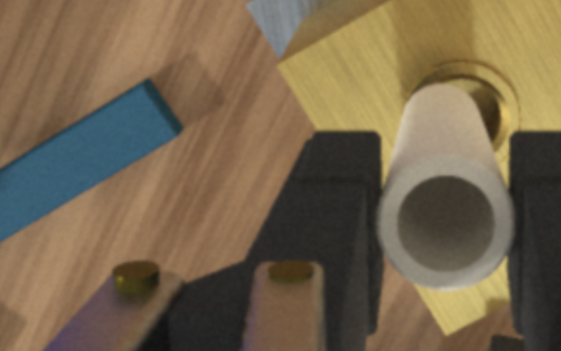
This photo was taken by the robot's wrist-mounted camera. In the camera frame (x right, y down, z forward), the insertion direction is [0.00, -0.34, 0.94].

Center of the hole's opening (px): (461, 120)
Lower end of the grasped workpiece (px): (441, 123)
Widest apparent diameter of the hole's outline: 81 px
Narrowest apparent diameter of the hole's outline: 77 px
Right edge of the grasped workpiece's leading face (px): (480, 122)
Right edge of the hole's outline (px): (502, 120)
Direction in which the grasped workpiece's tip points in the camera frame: [-0.01, -0.17, 0.99]
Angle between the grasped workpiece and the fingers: 10 deg
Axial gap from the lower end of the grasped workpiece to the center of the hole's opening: 8.7 mm
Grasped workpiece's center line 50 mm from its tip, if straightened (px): (440, 197)
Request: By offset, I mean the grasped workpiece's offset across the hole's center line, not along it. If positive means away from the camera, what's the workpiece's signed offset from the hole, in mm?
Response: -2.1 mm
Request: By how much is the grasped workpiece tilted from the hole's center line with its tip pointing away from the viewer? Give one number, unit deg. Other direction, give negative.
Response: +10
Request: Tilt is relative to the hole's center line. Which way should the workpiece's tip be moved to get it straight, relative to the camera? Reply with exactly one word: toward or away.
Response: toward
